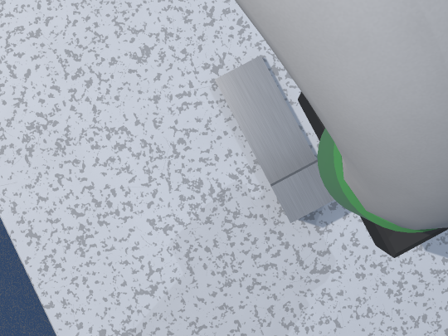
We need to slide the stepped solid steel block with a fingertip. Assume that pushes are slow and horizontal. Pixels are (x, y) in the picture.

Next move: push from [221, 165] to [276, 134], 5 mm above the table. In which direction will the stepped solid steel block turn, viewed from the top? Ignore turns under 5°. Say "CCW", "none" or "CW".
CW
